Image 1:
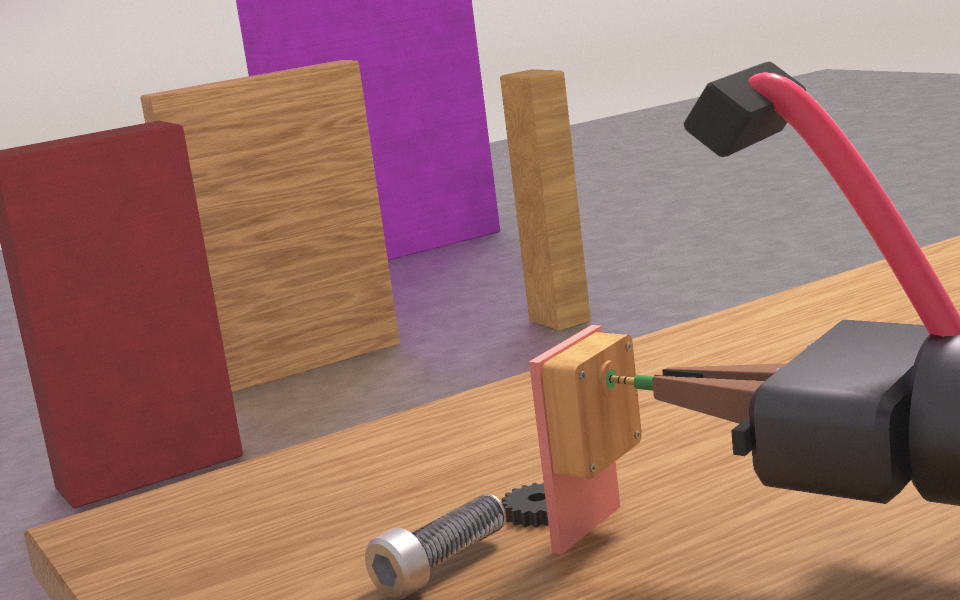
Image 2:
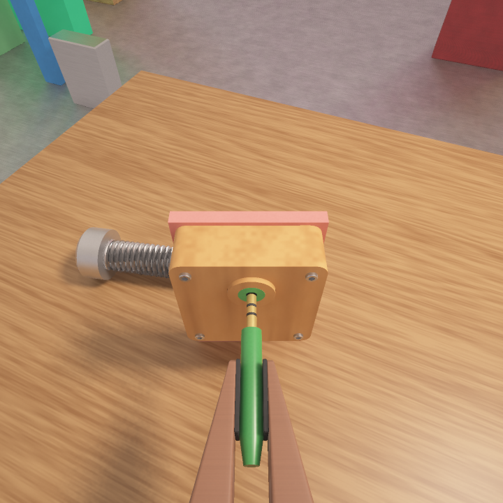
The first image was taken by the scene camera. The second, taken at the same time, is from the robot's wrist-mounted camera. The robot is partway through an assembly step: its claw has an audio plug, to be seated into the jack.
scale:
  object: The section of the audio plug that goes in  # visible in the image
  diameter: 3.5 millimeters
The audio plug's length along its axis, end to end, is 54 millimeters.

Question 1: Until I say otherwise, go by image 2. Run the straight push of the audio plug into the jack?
Yes. It's lined up and straight, so guide it straight in.
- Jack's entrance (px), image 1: (611, 378)
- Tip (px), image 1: (611, 378)
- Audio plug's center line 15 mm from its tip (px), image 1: (638, 381)
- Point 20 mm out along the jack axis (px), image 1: (648, 382)
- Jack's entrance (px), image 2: (251, 295)
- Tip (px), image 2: (251, 295)
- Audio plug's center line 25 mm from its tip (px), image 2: (251, 362)
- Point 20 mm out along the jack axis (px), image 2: (251, 347)
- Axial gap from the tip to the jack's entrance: 0.2 mm
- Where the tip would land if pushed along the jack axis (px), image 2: (251, 295)
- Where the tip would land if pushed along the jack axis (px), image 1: (611, 378)
